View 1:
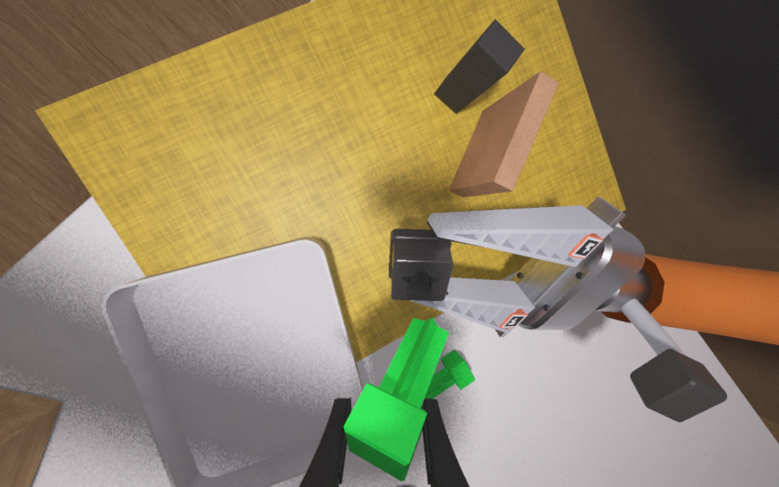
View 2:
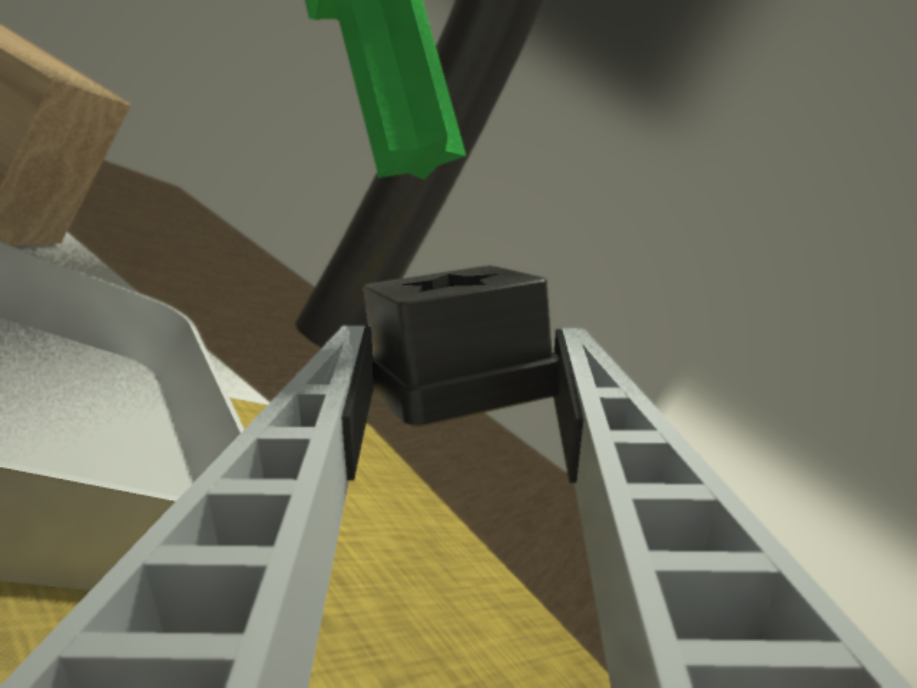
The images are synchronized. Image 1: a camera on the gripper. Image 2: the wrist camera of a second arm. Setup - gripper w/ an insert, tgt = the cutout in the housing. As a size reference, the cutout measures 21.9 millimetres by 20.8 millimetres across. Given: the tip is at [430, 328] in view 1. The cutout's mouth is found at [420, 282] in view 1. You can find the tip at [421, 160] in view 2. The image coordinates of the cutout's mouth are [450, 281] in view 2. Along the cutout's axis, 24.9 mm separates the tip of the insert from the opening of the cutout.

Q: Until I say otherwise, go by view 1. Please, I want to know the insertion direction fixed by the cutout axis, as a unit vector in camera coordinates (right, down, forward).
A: [0.00, -0.67, 0.74]
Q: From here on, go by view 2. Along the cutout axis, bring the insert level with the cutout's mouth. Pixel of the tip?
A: [435, 286]
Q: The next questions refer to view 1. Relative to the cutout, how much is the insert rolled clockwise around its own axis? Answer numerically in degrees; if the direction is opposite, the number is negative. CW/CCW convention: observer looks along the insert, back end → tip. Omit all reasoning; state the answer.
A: -1
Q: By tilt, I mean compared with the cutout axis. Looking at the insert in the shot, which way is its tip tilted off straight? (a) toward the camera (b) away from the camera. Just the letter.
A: b
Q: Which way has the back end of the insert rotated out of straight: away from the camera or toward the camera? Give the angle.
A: Toward the camera, 4°
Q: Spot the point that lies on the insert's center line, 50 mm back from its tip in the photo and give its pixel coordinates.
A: [383, 435]
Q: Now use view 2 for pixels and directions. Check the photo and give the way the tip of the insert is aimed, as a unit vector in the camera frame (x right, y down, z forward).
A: [0.25, 0.95, -0.17]
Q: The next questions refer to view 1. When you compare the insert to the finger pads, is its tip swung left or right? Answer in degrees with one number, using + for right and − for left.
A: 25
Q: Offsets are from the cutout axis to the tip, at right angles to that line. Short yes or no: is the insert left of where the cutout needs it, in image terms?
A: No
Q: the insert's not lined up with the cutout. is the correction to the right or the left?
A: to the left
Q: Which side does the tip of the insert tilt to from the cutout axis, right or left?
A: right
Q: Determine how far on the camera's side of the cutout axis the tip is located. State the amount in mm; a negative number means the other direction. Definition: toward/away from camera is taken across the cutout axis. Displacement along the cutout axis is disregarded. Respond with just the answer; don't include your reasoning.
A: -5.0
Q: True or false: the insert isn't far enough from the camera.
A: False
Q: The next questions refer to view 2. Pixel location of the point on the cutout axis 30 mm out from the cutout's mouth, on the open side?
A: [434, 132]
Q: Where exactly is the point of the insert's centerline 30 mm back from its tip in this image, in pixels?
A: [385, 24]
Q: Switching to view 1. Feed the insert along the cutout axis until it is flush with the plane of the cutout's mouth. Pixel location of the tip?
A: [425, 288]
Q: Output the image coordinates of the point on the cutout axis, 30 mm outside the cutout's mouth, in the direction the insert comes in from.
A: [425, 332]
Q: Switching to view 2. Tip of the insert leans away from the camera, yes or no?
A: No
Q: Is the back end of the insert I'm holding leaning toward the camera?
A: No.
